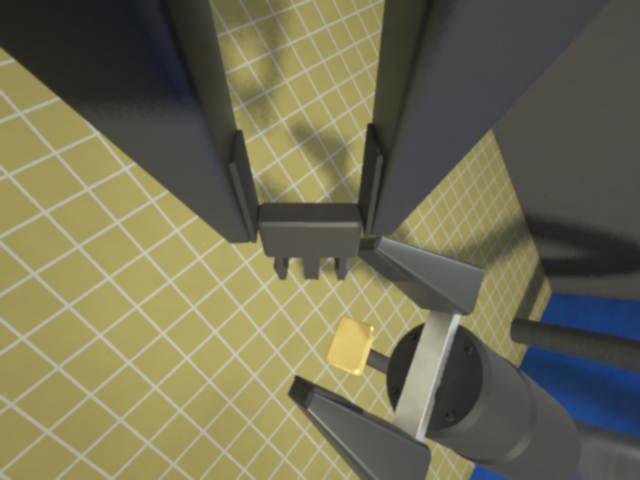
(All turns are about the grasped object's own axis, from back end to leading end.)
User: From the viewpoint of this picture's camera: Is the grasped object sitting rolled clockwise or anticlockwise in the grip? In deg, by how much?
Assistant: Clockwise, 4°

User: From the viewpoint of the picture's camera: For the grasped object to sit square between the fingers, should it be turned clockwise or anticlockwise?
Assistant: Anticlockwise

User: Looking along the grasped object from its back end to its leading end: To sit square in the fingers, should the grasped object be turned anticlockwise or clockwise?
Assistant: Anticlockwise
